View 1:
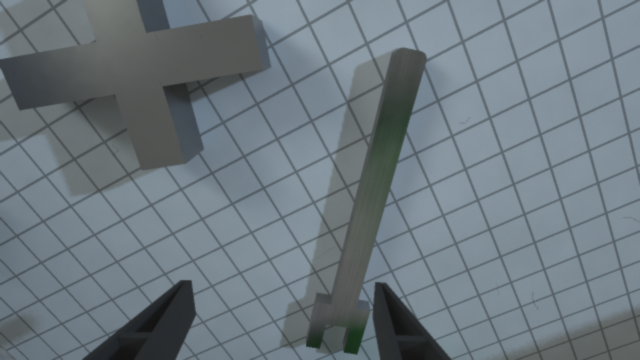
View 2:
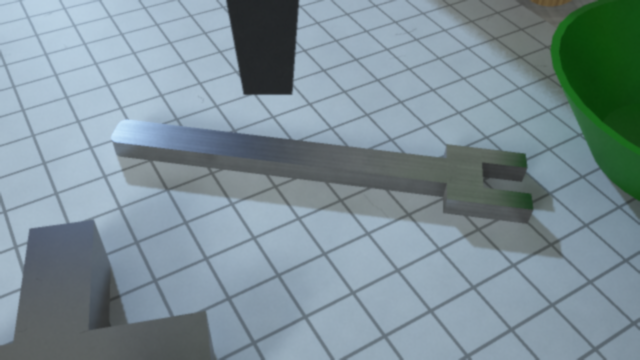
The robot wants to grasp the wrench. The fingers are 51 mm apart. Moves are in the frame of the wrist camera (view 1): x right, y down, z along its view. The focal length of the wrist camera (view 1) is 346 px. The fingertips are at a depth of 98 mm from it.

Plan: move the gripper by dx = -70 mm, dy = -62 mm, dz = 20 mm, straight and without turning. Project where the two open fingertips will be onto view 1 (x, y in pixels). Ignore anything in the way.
(11, 97) and (160, 99)

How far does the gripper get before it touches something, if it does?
All the way
